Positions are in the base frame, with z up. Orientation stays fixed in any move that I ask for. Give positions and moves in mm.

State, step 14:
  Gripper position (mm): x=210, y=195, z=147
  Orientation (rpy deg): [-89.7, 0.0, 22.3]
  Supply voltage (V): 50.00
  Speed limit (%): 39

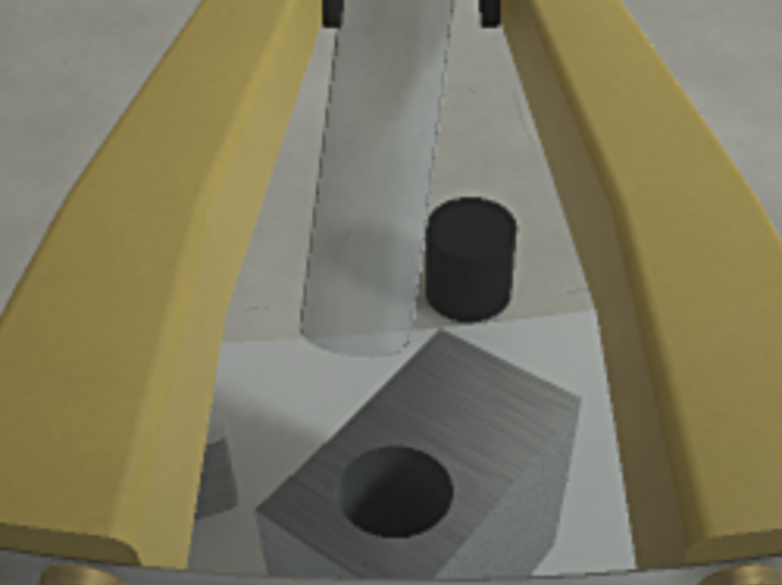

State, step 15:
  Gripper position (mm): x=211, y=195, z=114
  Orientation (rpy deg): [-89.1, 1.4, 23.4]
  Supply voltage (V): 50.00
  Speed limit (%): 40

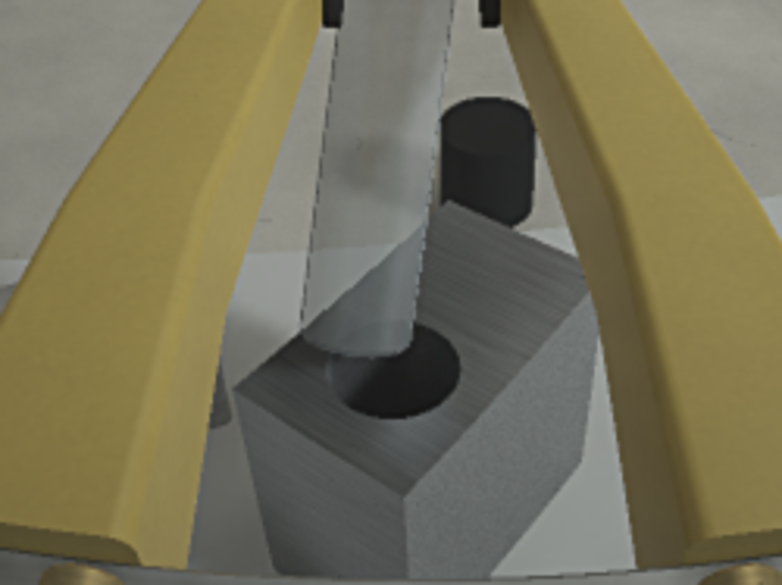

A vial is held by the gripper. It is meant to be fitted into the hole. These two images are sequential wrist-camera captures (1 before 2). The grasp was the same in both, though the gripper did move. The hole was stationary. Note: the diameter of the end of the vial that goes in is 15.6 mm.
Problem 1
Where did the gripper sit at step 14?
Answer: x=210, y=195, z=147
